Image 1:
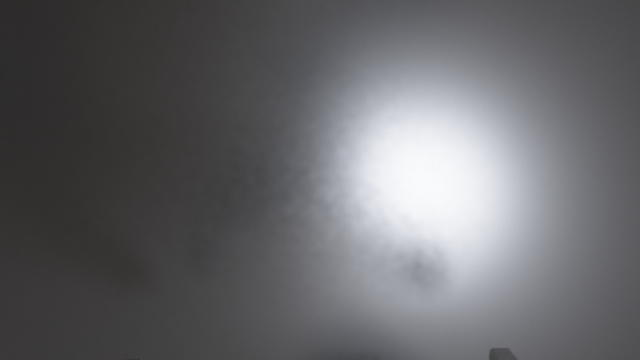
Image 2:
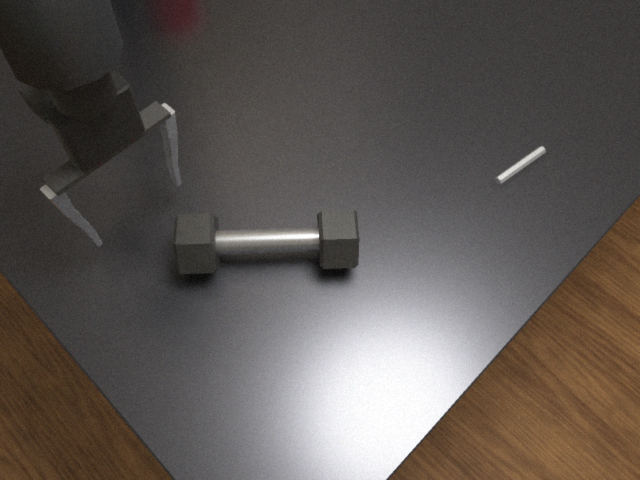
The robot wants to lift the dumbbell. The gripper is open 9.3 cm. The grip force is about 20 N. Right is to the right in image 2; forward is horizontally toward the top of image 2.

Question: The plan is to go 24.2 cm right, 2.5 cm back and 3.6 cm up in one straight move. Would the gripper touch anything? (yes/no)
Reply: yes
